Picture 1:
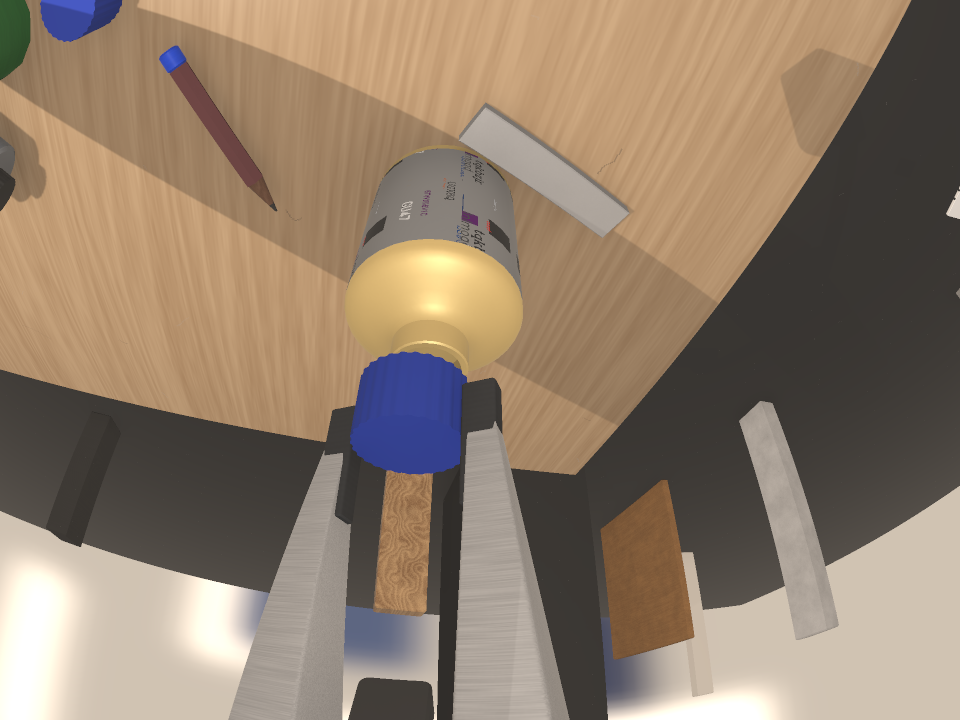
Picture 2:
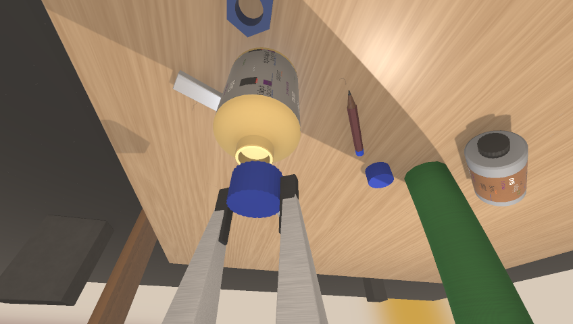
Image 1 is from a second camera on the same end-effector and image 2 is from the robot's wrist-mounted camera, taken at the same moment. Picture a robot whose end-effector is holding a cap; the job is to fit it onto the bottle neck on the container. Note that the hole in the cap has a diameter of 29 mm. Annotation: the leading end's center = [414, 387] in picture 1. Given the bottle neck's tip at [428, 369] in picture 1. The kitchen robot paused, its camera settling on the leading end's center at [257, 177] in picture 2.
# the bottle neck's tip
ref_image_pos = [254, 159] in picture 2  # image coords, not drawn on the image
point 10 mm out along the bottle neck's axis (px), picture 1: [426, 392]
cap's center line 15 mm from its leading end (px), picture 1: [410, 428]
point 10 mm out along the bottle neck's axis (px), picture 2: [252, 170]
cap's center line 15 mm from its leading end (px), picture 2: [255, 196]
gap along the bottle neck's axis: 12 mm
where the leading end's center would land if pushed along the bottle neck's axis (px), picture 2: [259, 164]
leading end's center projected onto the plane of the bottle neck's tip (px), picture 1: [417, 358]
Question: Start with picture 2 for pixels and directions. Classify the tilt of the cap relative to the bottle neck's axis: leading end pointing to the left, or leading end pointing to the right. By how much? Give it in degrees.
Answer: 0.0°
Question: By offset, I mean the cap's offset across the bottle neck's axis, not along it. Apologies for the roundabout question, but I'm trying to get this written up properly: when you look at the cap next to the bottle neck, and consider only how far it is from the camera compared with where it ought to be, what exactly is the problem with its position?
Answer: It's too far from the camera
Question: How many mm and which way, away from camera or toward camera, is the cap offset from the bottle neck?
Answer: 5 mm away from the camera.
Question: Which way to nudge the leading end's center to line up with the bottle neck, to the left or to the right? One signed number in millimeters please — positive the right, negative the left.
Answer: -4
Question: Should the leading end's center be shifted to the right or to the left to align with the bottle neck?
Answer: left
